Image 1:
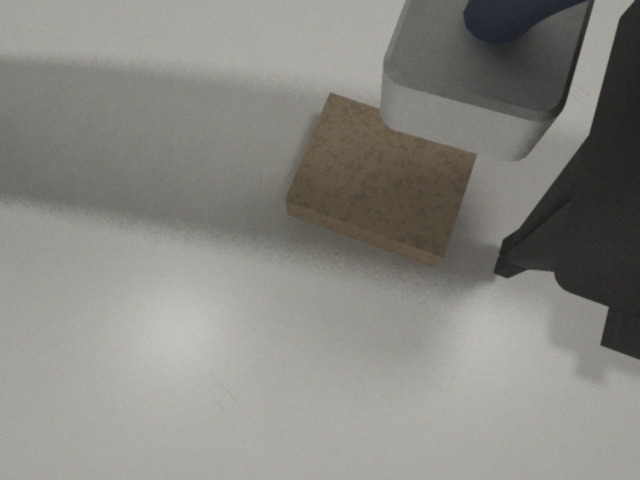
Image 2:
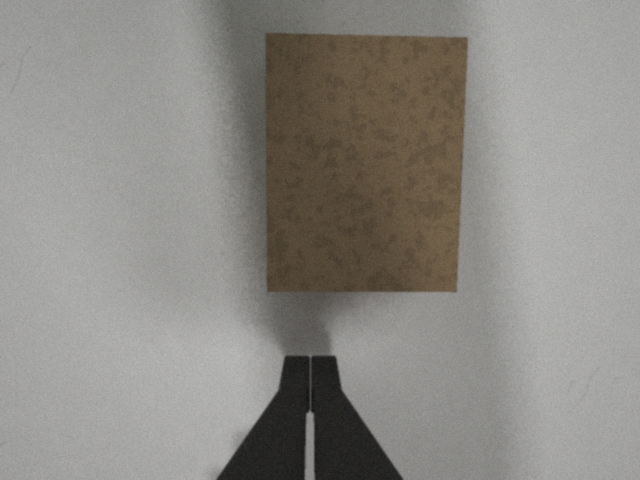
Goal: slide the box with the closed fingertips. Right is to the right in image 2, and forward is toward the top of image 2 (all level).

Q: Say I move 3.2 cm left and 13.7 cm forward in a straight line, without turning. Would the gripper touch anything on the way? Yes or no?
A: Yes
